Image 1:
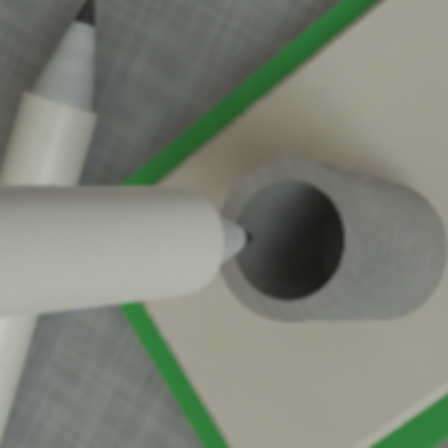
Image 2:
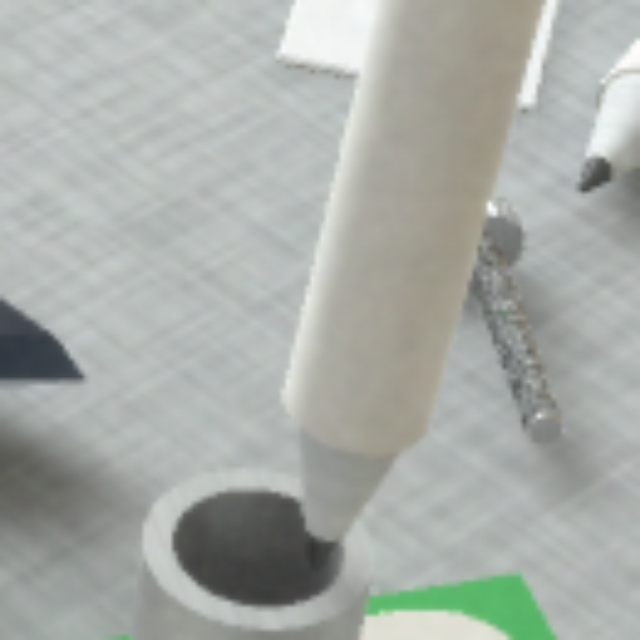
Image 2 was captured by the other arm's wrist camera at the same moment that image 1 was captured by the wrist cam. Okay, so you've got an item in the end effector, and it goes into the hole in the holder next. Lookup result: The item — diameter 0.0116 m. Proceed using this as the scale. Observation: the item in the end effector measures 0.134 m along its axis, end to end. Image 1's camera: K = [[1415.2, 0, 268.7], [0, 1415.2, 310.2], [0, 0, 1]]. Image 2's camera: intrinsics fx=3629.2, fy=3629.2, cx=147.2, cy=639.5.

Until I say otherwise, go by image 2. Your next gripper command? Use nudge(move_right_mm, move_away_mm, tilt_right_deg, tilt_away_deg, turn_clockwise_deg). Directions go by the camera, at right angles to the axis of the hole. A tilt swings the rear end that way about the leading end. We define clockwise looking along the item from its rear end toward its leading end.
nudge(-4.8, 1.2, -4, -4, 0)
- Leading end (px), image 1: (248, 237)
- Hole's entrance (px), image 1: (288, 240)
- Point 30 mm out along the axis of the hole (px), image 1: (163, 226)
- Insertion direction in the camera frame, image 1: [0.41, 0.00, 0.91]
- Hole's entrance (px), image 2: (258, 547)
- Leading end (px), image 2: (316, 565)
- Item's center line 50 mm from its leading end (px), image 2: (452, 36)
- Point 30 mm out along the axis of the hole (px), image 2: (303, 255)
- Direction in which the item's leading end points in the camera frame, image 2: [-0.16, 0.74, 0.65]
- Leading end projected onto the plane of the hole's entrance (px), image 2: (316, 567)
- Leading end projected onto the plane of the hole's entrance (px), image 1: (249, 237)

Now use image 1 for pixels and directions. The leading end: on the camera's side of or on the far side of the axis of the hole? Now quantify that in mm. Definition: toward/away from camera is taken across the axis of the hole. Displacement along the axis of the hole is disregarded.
Far side, 5.0 mm
